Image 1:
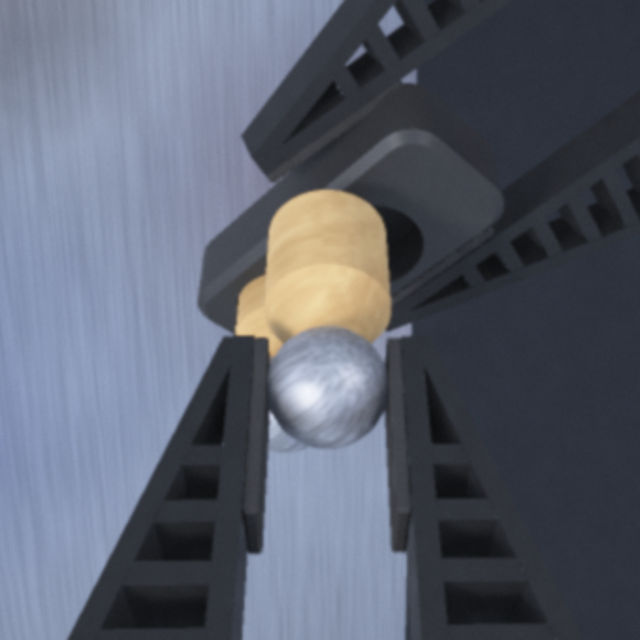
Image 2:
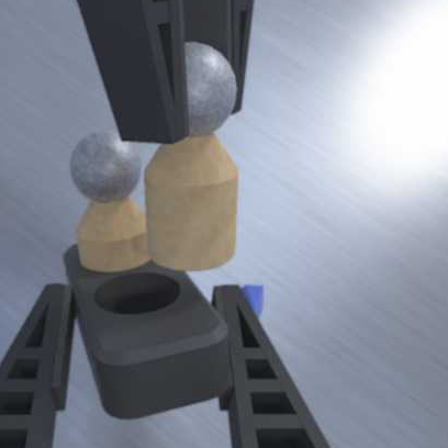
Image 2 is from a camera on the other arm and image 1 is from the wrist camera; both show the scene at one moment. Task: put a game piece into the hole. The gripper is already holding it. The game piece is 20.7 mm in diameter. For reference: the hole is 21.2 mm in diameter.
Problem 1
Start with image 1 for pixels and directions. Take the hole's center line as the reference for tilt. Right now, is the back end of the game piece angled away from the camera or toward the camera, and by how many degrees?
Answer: Toward the camera, 3 degrees
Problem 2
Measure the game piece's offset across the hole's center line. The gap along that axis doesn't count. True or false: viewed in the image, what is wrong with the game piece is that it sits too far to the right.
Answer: False
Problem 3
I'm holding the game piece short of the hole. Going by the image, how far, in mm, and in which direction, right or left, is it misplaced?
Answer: 8 mm, left
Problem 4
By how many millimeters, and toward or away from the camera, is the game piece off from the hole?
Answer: 11 mm toward the camera.
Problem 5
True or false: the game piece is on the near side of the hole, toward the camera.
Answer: True
